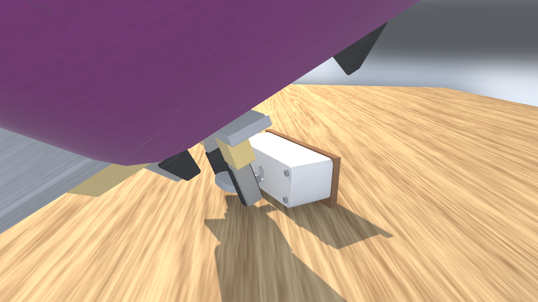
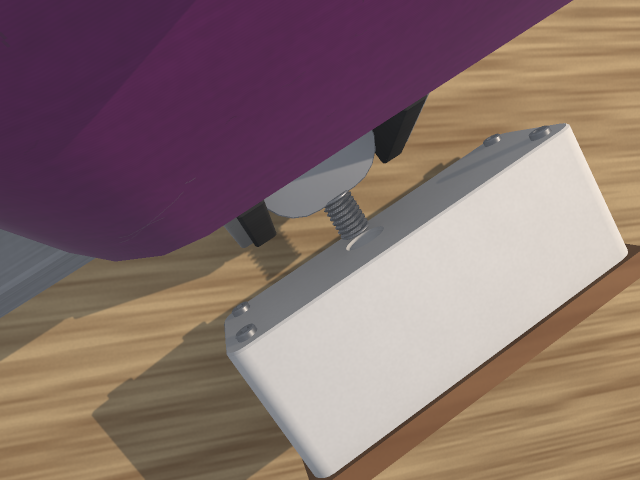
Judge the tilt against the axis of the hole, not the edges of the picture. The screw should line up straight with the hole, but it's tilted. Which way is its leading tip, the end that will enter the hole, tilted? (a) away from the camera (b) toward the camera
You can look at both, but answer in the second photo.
a
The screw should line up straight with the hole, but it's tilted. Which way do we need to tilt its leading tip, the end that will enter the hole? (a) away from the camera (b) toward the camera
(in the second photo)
b
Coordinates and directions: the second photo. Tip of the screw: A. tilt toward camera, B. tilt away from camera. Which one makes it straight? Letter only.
A
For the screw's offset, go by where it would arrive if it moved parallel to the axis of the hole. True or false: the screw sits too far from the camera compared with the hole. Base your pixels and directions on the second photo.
True
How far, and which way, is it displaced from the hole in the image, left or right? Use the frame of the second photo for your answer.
1.0 mm left
